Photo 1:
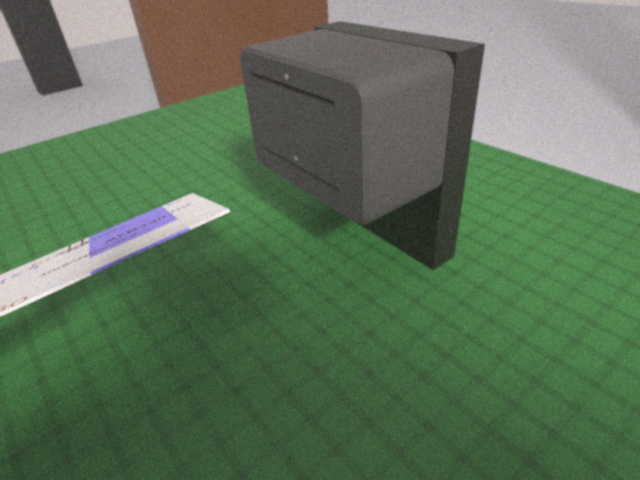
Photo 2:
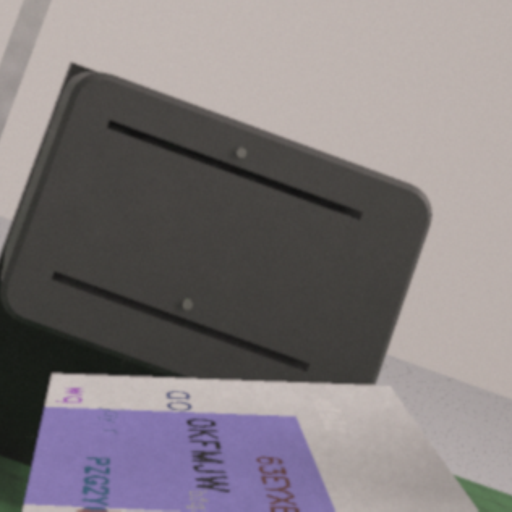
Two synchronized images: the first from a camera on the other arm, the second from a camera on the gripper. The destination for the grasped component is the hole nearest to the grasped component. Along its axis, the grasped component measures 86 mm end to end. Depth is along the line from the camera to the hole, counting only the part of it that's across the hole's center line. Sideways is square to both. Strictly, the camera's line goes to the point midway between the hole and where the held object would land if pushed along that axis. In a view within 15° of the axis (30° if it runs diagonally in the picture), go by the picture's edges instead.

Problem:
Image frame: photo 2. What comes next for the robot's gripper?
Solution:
Tilt the grasped component's back end 7° right, pivoting on its tip. Twist it 19° clockwise, as seen from its back end. Then push it straight in.

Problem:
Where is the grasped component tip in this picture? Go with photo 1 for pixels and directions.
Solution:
[208, 200]

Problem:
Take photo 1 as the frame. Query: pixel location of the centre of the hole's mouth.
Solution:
[296, 166]

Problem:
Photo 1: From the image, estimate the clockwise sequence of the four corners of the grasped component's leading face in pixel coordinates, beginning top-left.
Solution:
[193, 193], [227, 208], [229, 210], [194, 195]

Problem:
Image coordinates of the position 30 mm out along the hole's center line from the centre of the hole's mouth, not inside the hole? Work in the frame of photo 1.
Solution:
[232, 192]

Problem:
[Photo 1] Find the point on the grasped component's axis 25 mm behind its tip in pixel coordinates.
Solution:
[143, 229]

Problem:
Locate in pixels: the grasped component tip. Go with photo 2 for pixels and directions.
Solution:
[219, 382]

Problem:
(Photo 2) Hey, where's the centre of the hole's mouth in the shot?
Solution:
[180, 321]

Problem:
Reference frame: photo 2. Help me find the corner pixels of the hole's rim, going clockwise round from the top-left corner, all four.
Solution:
[56, 271], [307, 362], [304, 371], [53, 280]

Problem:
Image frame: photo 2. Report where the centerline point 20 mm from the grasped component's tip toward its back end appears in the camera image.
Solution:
[232, 434]

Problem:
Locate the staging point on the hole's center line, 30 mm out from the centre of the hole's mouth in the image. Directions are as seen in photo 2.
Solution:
[207, 366]

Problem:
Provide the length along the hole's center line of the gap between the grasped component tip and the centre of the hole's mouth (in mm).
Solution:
39.6 mm

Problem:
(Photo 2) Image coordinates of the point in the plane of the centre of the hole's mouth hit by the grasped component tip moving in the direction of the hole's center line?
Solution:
[181, 319]

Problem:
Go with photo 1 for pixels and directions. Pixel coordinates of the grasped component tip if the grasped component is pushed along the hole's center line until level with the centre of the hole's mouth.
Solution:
[296, 166]

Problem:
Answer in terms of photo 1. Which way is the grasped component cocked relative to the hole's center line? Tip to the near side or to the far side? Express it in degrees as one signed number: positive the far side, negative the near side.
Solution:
-6

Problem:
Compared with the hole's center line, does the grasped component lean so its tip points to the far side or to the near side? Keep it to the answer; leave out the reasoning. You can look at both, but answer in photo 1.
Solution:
near side

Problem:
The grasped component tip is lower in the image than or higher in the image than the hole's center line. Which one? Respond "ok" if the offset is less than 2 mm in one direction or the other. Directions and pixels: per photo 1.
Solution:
ok
